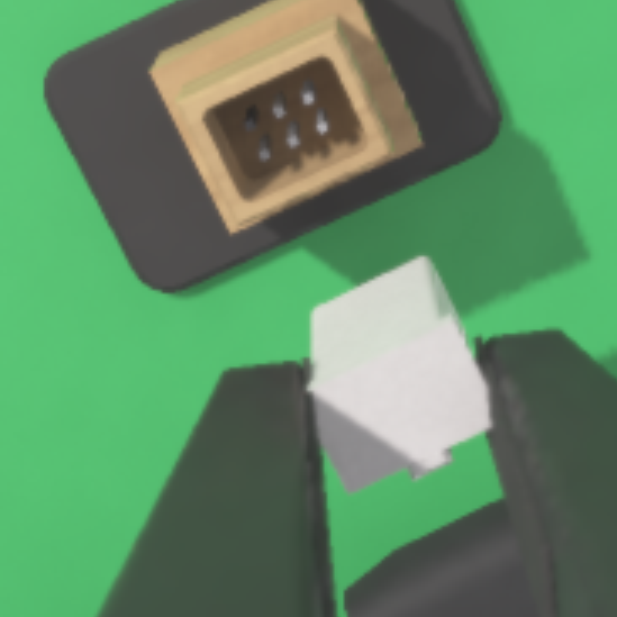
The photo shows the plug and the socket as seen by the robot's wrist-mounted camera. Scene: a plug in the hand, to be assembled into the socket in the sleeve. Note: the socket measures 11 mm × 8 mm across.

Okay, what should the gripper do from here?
Move the plug 8 mm left and 15 mm up in the image. Then push it straight in.
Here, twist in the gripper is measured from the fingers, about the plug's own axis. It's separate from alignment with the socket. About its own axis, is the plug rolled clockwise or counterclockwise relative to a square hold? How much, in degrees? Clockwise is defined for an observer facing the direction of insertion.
19.7 degrees counterclockwise
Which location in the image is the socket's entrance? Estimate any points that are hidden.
(286, 129)
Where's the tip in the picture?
(388, 322)
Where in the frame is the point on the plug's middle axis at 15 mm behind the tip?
(395, 374)
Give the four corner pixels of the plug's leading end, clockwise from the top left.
(308, 310), (427, 252), (468, 335), (350, 391)
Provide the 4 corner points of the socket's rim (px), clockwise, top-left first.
(198, 112), (328, 51), (372, 147), (244, 206)
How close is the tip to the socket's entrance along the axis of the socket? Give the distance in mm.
Can't tell exactly from nearly end-on: probably 0 to 9 mm. A look from the side would help.
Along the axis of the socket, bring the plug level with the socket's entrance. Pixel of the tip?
(388, 322)
